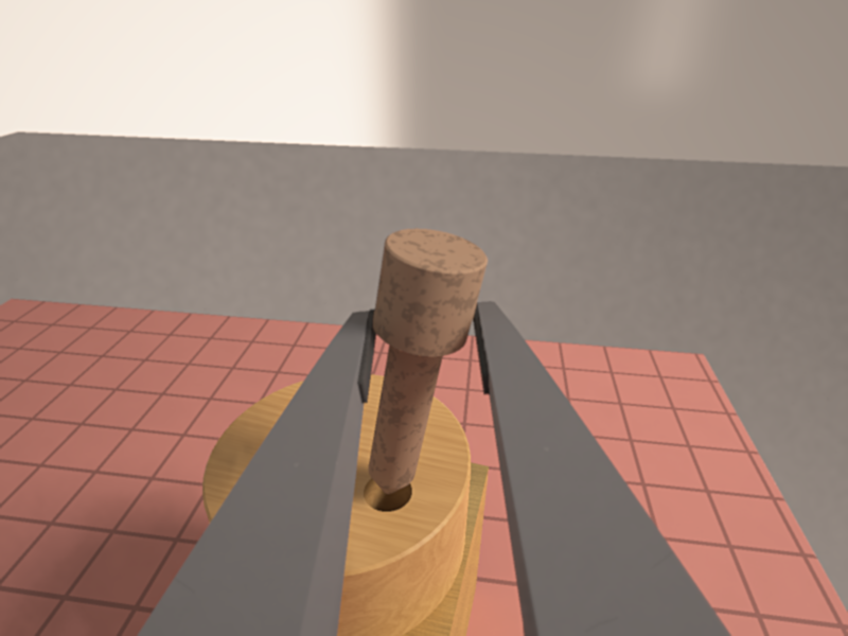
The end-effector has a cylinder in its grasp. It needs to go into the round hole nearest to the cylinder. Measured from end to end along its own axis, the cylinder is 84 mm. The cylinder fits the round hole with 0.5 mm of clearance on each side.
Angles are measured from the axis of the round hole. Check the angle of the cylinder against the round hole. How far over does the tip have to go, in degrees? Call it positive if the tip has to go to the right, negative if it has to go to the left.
+10°
